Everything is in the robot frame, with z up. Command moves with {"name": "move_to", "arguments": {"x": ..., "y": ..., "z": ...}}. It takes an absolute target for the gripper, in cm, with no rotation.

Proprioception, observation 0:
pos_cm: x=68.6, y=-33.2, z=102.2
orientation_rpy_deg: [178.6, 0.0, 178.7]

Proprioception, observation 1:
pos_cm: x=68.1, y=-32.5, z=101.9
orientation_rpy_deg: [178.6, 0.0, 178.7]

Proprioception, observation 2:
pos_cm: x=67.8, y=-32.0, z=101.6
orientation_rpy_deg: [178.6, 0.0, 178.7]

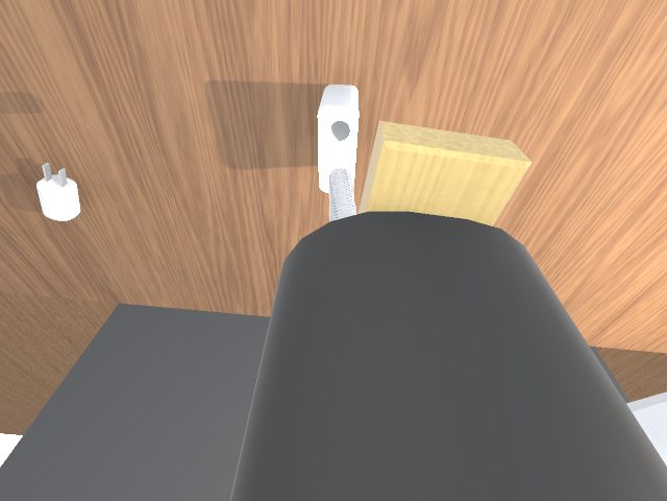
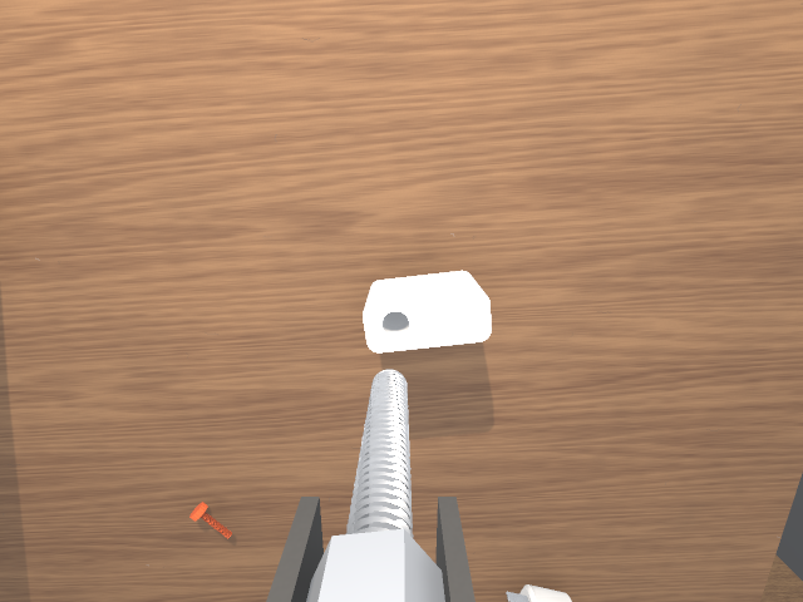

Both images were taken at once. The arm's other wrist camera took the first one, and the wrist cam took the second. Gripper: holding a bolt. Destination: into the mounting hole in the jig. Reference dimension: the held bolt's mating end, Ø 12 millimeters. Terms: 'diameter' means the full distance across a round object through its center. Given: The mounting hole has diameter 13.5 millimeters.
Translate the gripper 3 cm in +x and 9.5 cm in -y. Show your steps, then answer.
Now at x=67.8, y=-32.0, z=101.6
Move by x=3.0, y=-9.5, z=0.0
x: 67.8 + 3.0 = 70.8
y: -32.0 - 9.5 = -41.5
z: 101.6 + 0.0 = 101.6
=> {"name": "move_to", "arguments": {"x": 70.8, "y": -41.5, "z": 101.6}}
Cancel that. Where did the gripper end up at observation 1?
x=68.1, y=-32.5, z=101.9
